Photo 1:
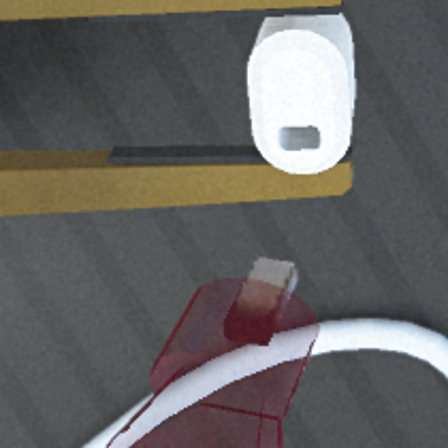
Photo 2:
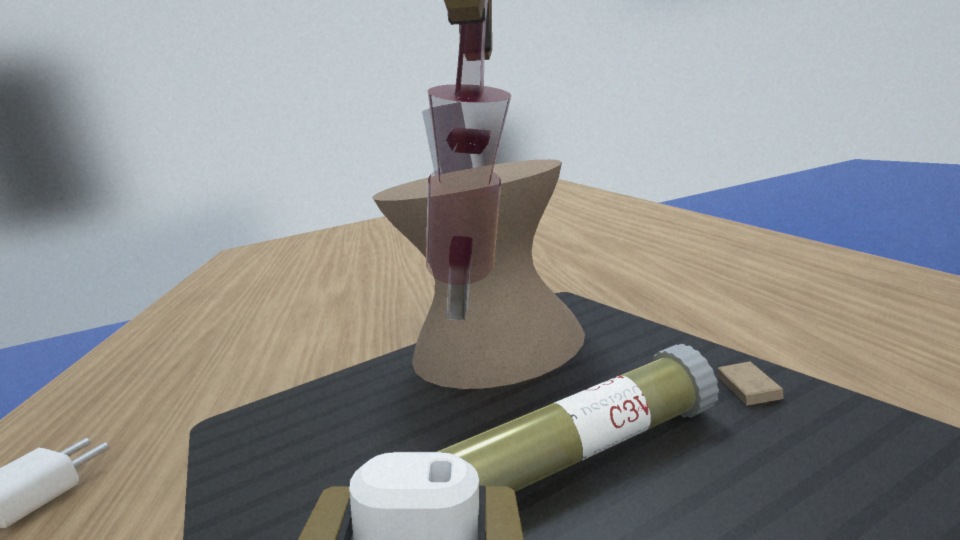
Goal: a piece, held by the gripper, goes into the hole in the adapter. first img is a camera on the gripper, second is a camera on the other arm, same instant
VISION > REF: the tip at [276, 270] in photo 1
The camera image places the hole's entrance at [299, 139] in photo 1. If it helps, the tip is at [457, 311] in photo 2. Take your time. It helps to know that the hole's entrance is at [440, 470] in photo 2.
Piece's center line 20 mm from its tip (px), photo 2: [464, 189]
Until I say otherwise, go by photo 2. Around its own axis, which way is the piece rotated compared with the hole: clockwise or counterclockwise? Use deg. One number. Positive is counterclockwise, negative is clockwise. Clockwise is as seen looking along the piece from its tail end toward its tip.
-4
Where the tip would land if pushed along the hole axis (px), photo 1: [298, 160]
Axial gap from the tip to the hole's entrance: 29.2 mm
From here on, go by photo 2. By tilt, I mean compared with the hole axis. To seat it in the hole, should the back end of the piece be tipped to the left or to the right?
left
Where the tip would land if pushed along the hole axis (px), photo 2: [459, 471]
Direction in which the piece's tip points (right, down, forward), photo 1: [0.32, -0.44, 0.84]
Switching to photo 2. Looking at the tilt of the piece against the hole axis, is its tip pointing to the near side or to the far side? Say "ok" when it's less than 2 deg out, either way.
Far side
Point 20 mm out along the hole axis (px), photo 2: [437, 364]
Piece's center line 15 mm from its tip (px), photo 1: [237, 351]
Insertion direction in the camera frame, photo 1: [0.15, -0.38, 0.91]
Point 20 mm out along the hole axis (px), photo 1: [284, 207]
